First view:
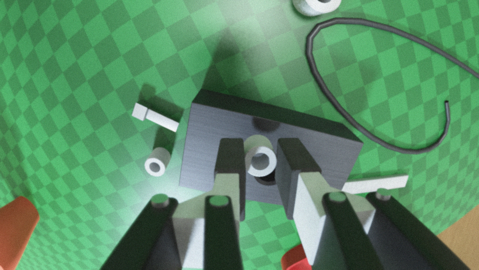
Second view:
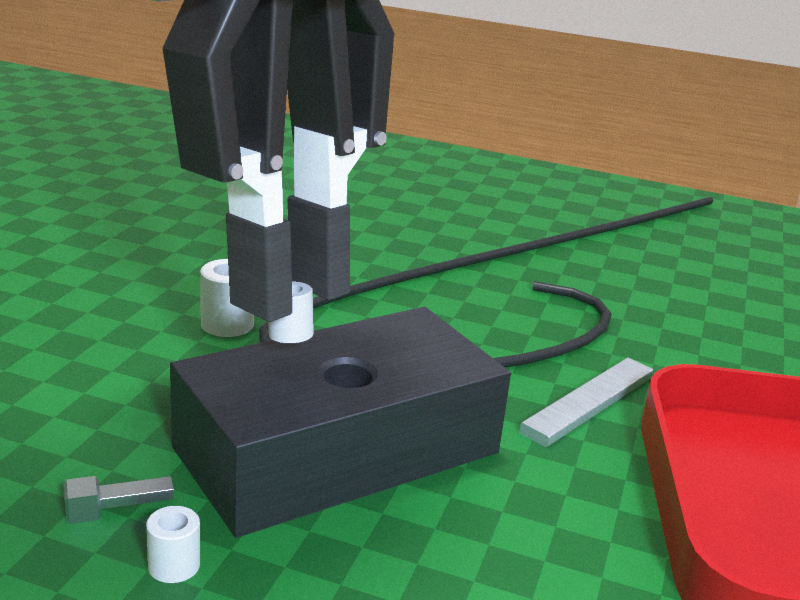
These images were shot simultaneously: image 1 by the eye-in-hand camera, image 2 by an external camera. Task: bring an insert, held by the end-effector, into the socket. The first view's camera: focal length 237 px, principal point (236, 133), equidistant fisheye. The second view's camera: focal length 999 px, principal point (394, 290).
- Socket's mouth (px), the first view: (270, 171)
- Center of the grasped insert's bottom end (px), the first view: (257, 148)
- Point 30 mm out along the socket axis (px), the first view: (277, 203)
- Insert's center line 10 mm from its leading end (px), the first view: (259, 156)
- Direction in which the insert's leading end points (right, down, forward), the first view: [-0.01, -0.28, 0.96]
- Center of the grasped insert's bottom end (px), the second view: (291, 333)
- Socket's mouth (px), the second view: (348, 372)
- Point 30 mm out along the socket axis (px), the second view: (353, 295)
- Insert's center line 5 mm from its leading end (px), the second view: (290, 320)
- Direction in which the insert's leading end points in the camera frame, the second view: [-0.01, 0.93, 0.37]
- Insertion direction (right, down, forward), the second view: [-0.08, 0.89, 0.44]
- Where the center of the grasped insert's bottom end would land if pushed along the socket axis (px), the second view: (290, 357)
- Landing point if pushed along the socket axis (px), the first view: (255, 141)
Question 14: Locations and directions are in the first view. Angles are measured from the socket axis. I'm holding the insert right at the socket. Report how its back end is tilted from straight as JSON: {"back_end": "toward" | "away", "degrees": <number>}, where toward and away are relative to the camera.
{"back_end": "toward", "degrees": 6}
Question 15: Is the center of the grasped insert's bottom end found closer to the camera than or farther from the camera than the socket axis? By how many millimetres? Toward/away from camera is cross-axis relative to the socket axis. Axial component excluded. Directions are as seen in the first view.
21.6 mm closer
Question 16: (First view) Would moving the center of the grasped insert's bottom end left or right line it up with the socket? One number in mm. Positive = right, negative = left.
4.7
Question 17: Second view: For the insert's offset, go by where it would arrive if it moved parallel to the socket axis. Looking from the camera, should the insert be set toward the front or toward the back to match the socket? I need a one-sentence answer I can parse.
It should be set toward the front.
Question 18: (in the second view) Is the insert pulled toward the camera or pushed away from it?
pushed
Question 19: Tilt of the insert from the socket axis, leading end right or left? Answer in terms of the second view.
Right
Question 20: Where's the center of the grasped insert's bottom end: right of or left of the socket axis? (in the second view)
Left
